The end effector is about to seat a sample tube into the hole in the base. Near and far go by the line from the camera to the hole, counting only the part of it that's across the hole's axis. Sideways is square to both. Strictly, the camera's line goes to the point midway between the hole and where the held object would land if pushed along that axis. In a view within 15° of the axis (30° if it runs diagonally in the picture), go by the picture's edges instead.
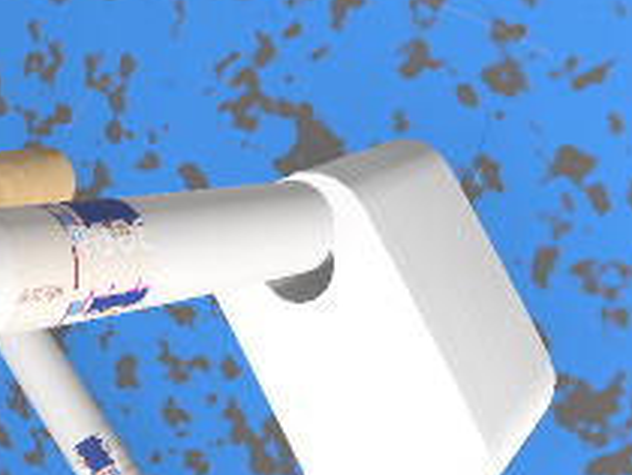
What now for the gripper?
Swing the sample tube's back end 7.7 degrees toward the bottom of the picture and 2.4 degrees to the near side, pivoting on its tip. Move the sample tube 5 mm toward the bottom of the picture and 9 mm to the far side. Then push it straight in.
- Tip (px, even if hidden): (299, 225)
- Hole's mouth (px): (294, 260)
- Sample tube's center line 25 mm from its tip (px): (200, 242)
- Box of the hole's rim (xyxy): [256, 216, 333, 303]
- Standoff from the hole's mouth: 9 mm
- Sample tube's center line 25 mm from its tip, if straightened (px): (213, 261)
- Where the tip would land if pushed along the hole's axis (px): (324, 214)
